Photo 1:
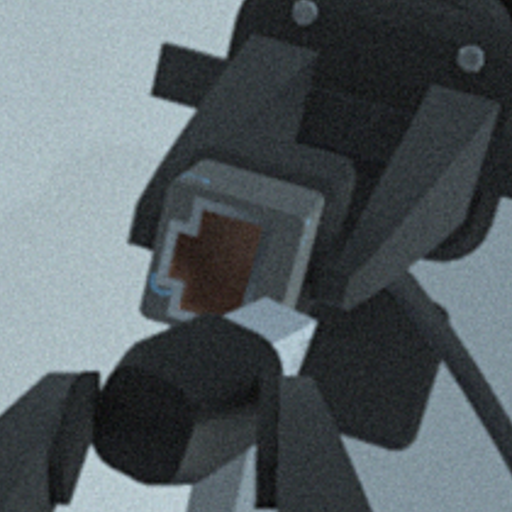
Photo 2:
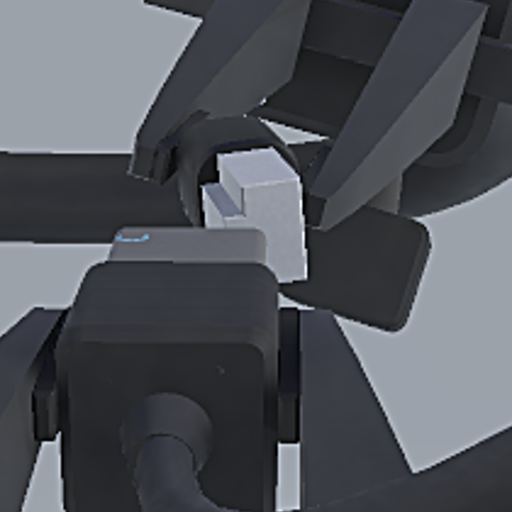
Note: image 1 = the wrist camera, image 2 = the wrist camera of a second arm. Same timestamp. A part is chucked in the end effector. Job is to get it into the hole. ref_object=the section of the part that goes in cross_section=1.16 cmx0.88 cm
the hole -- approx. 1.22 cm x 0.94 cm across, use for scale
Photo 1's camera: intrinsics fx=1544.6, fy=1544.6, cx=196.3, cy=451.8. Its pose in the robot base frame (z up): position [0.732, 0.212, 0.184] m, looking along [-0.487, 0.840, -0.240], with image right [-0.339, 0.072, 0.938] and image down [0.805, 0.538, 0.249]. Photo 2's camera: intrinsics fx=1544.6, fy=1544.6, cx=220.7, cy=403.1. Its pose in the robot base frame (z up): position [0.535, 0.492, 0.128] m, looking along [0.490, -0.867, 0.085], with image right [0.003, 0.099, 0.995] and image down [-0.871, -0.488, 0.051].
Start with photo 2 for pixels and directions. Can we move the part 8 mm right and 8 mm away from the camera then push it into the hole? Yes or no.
No. That move goes the wrong way. Tilt the part's back end 12.3 degrees right, pivoting on its tip. Roll it 5.0 degrees counterclockwise, as seen from its back end. Move the part 8 mm left and 8 mm away from the camera. Then guide it straight in.
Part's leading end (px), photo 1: [275, 354]
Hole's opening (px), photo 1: [220, 268]
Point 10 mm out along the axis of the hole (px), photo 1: [201, 287]
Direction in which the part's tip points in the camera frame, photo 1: [0.41, -0.26, 0.87]
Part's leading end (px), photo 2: [275, 233]
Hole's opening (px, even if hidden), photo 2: [191, 302]
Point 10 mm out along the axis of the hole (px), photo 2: [196, 275]
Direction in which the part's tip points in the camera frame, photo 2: [0.17, 0.37, -0.91]
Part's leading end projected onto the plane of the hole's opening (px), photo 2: [274, 240]
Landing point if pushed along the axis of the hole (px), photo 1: [279, 347]
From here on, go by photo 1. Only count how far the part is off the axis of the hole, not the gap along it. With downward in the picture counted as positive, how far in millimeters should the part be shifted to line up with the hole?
-9 mm
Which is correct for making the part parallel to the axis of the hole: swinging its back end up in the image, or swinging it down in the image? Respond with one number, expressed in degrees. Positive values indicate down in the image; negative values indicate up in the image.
2.8
